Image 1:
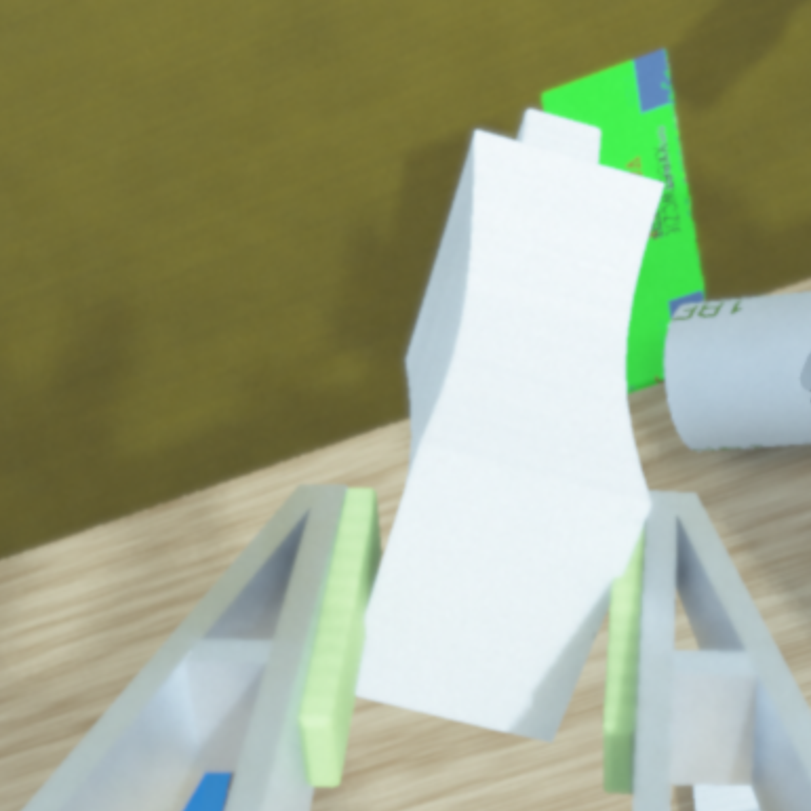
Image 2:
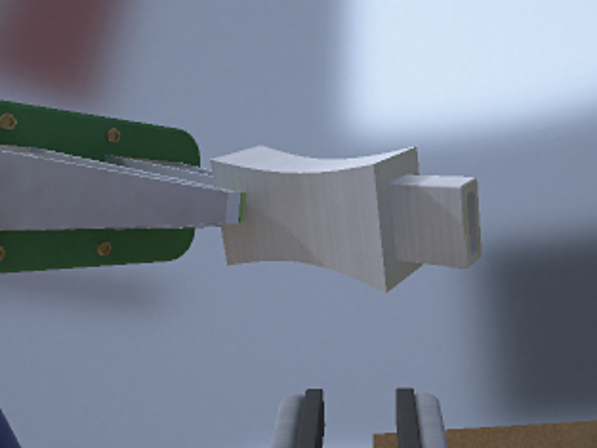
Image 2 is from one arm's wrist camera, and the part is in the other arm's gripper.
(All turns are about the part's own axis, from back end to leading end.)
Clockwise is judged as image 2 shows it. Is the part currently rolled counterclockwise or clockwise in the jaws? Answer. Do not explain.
Counterclockwise
